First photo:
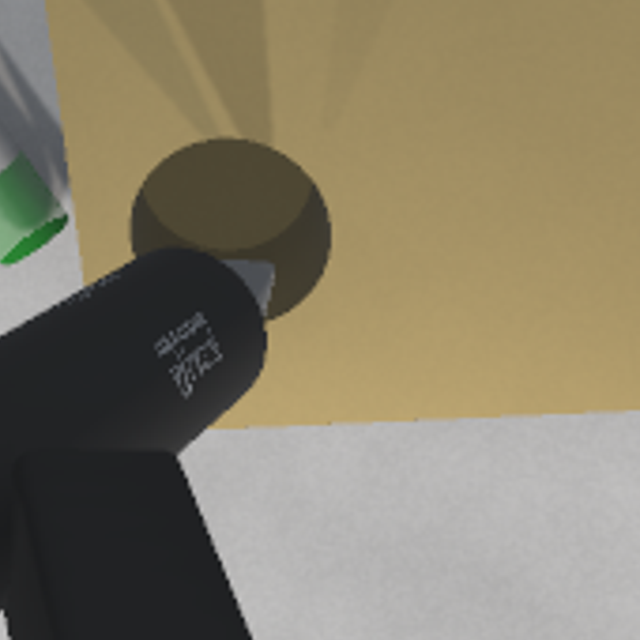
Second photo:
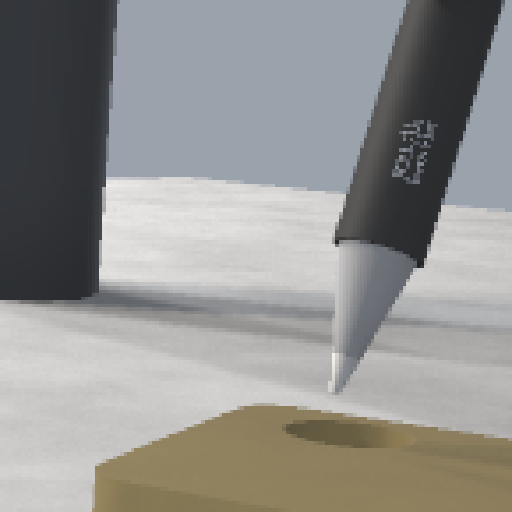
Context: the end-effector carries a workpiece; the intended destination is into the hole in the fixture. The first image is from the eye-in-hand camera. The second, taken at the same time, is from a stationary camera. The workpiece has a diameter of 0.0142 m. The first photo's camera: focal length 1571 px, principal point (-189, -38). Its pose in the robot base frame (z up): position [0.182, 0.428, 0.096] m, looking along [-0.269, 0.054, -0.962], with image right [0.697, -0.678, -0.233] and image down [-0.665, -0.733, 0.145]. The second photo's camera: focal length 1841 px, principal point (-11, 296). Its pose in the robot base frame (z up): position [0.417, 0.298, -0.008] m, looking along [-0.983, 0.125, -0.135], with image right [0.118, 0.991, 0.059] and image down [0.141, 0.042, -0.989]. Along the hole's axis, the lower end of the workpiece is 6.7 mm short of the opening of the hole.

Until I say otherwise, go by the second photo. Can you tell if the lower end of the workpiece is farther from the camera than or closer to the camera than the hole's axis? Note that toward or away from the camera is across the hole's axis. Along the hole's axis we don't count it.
Closer
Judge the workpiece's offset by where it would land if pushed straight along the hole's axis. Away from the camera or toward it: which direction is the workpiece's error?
Toward the camera.
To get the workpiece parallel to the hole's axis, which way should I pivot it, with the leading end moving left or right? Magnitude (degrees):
12° right
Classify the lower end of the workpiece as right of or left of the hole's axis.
Left
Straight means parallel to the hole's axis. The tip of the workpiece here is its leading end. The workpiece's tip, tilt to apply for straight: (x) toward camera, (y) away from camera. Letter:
y
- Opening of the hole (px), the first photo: (229, 233)
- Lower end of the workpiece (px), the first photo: (268, 269)
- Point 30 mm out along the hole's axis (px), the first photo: (237, 345)
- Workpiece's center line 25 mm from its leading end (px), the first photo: (173, 337)
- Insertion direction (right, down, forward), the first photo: [0.23, -0.14, 0.96]
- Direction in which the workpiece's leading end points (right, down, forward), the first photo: [0.56, -0.07, 0.83]
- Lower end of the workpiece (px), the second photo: (335, 392)
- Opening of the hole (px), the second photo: (349, 434)
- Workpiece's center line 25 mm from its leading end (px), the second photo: (382, 237)
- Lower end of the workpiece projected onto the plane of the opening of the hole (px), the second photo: (331, 435)
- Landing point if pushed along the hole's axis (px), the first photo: (265, 247)
